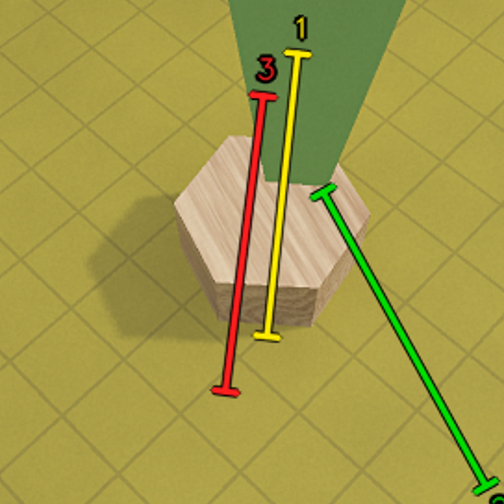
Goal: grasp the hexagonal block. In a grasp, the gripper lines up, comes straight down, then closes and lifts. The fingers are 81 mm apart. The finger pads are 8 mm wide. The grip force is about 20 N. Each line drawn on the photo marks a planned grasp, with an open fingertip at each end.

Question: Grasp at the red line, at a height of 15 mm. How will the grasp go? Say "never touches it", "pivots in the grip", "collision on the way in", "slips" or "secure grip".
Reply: secure grip
